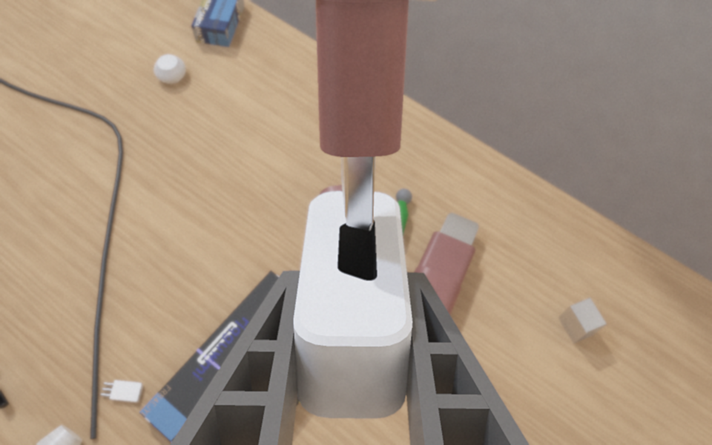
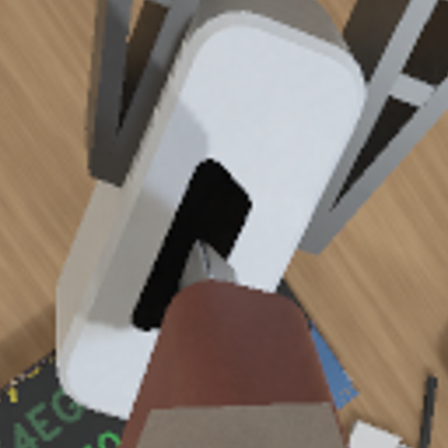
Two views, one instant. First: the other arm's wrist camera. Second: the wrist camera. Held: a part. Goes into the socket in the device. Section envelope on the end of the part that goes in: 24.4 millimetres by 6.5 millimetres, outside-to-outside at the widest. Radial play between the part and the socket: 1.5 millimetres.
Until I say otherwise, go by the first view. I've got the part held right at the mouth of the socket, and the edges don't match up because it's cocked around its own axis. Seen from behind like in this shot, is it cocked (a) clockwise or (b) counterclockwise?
b
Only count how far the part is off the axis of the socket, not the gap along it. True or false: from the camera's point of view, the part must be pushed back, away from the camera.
False
